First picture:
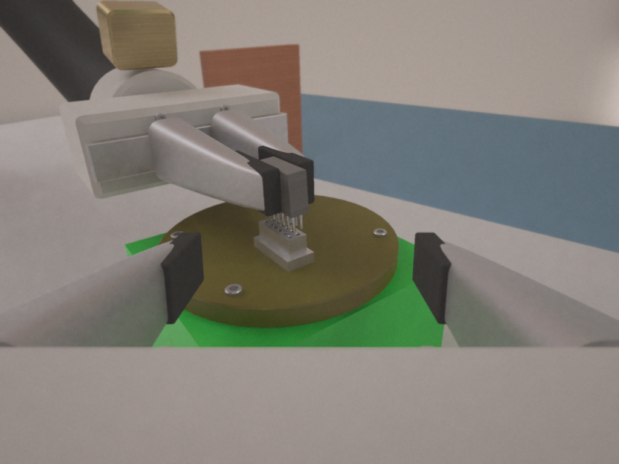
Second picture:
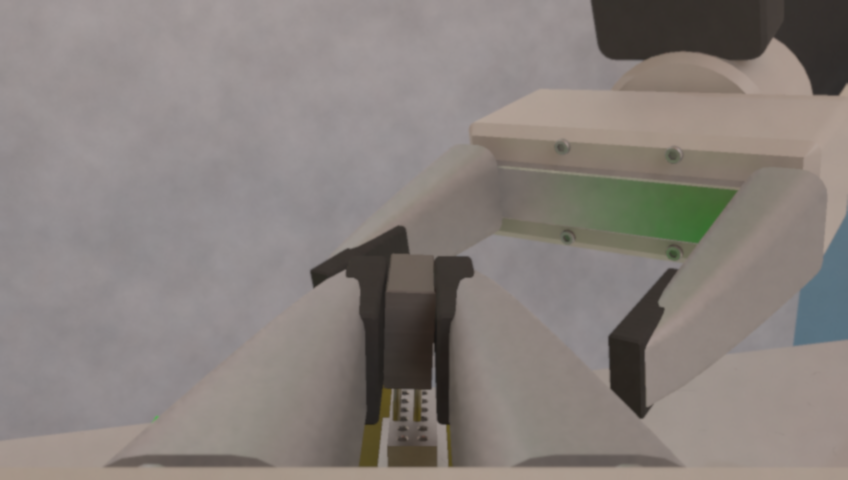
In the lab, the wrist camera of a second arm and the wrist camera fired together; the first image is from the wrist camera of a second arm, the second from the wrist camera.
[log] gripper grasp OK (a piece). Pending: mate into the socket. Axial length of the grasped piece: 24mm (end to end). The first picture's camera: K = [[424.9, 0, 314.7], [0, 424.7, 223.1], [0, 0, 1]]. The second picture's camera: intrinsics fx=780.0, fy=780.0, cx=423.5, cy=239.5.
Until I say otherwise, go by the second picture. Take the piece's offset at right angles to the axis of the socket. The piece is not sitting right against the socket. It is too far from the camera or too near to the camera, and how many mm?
Too far from the camera, by 1 mm.
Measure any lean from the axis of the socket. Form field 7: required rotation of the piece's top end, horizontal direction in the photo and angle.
Left, 2.0°
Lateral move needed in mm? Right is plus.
1 mm
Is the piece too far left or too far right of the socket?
left
